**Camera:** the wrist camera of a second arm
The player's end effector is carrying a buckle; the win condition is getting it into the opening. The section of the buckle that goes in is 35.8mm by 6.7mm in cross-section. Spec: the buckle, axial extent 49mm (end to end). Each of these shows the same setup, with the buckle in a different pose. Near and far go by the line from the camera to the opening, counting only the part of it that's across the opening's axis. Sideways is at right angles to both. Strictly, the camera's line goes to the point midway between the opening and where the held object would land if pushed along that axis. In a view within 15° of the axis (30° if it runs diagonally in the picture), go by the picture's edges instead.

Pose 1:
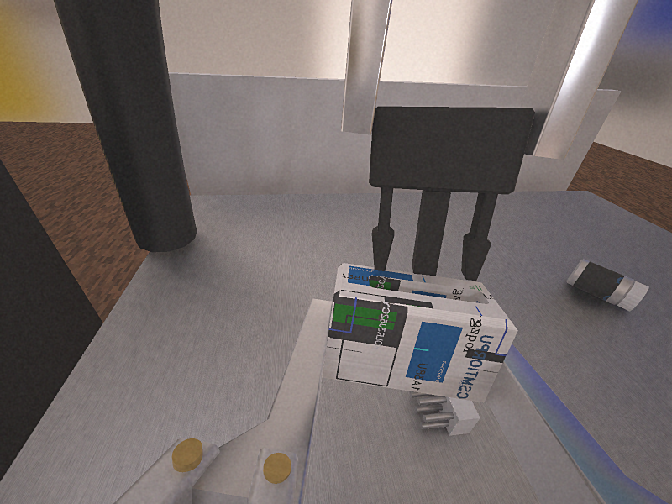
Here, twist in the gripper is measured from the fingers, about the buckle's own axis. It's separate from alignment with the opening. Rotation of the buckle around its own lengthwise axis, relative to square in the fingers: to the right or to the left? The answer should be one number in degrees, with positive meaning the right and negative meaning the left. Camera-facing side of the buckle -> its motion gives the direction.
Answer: -5
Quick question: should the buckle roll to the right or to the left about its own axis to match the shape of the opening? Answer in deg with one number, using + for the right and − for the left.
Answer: 6
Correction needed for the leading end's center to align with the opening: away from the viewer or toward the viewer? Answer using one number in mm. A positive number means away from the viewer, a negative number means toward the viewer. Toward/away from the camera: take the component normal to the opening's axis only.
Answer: -5.7
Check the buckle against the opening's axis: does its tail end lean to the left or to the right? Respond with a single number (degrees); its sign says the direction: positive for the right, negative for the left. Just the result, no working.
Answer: -5
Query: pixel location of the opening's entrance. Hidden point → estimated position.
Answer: [426, 289]
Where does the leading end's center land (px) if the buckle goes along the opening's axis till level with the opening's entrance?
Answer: [420, 279]
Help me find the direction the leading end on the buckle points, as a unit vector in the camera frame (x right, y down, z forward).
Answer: [-0.02, 0.92, 0.40]

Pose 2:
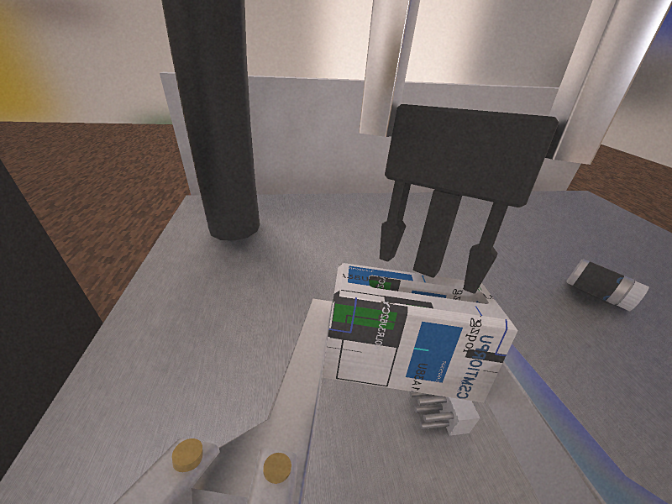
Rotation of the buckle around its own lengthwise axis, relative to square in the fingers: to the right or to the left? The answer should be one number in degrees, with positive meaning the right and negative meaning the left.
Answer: -15
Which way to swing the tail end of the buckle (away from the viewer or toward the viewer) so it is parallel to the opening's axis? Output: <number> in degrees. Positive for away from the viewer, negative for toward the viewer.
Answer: 0
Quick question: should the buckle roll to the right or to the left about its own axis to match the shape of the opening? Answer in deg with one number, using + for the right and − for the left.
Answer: 29
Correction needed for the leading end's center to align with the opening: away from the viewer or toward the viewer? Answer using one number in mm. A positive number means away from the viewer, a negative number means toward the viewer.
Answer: -6.4
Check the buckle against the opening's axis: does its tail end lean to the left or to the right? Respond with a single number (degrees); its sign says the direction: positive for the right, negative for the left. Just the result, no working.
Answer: 0
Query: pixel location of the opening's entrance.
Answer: [426, 289]
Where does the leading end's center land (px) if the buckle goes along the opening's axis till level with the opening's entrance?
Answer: [423, 278]
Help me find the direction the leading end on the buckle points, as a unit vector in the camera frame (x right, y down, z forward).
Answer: [-0.11, 0.91, 0.40]

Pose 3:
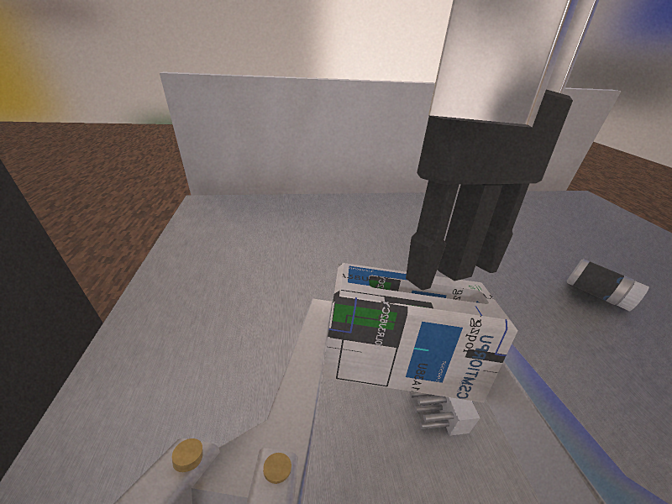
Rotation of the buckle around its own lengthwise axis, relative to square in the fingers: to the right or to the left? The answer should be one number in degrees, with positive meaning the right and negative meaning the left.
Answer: -24
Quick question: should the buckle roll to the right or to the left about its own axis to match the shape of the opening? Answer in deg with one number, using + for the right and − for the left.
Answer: -33
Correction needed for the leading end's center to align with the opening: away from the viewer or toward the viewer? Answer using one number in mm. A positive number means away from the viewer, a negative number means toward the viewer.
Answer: 1.8
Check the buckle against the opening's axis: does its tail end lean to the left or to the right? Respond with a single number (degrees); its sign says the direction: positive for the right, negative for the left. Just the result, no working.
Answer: -1
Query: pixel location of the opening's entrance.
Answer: [426, 289]
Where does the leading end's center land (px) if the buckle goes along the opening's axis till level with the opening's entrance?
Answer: [446, 298]
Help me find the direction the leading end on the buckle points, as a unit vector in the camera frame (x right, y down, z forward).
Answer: [-0.10, 0.91, 0.40]

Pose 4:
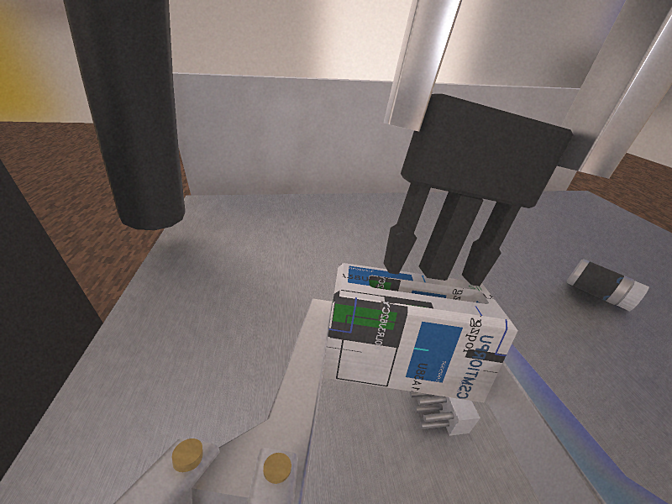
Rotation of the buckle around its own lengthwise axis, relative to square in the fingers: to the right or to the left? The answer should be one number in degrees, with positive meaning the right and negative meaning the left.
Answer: 11
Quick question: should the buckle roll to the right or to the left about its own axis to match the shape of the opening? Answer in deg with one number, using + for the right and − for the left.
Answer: -11
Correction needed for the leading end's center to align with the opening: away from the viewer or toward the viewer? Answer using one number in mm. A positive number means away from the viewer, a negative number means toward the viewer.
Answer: -4.2
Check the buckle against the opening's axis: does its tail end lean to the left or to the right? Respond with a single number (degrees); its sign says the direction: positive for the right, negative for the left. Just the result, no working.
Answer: 6
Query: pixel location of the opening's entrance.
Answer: [426, 289]
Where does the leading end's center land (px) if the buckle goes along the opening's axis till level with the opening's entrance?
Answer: [429, 283]
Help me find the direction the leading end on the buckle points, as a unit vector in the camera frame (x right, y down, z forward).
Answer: [-0.22, 0.88, 0.41]
